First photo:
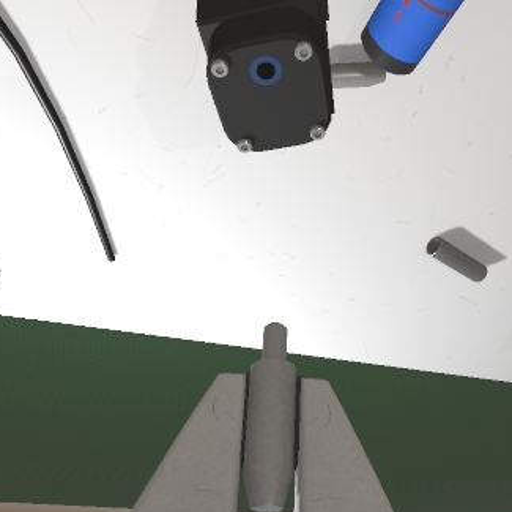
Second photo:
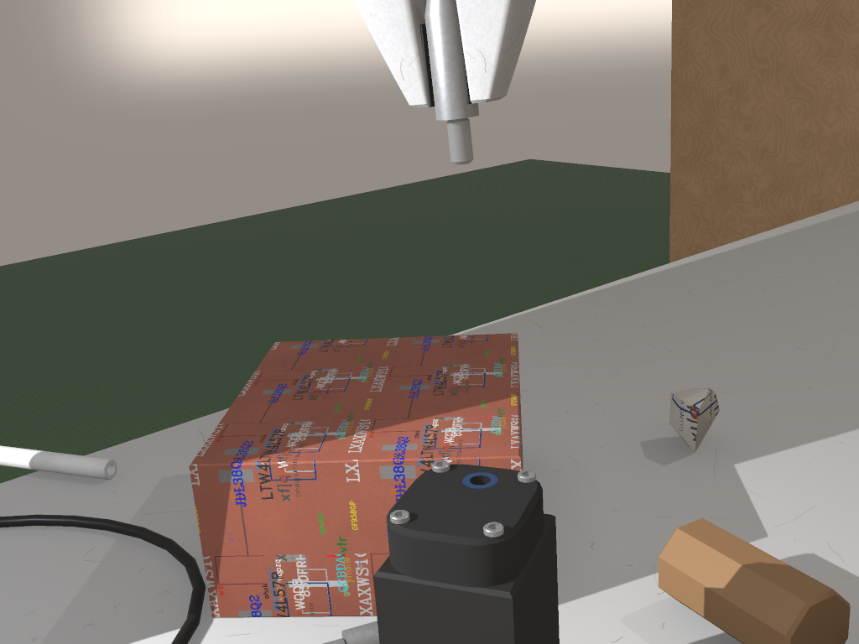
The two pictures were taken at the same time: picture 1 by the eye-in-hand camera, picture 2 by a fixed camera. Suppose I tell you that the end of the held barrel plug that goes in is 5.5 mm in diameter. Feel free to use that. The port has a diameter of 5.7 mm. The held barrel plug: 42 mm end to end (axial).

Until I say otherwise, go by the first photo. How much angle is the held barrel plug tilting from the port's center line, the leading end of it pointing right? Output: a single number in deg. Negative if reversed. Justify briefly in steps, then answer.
Leading end at [275, 326]
30 mm back along its center line: [269, 451]
If it were straight, that would be at [278, 451]
The difference has a component of 9.3 px left
At about 4.8 px/mm, that's 9.3 / 4.8 = 1.9 mm
Its rear end leans asin(1.9 / 30) = 4° that way, so its leading end points right
Answer: 4

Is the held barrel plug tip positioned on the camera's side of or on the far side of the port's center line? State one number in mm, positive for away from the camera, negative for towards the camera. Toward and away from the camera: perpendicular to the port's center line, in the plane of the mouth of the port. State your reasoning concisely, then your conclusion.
The first photo: leading end at [275, 326], port at [266, 70]
The second photo: leading end at [462, 163], port at [480, 480]
Let g be the gap along the axis, d the offset away from the first photo's camera, and s the offset to the right in the first photo
s ≈ 1.1 mm
In the first photo it looks 52.4 mm out along the axis: 0.59 g + 0.81 d = 52.4
In the second photo it looks 75.6 mm out along the axis: 0.89 g - 0.39 d - 0.23 s = 75.6
Solving: g = 86.1 mm, d = 2.0 mm
Answer: 2.0
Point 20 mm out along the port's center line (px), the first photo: [266, 118]
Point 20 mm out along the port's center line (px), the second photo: [476, 412]
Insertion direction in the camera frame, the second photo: [0.07, 0.95, 0.30]
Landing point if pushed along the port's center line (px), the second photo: [480, 484]
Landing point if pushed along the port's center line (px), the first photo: [269, 76]
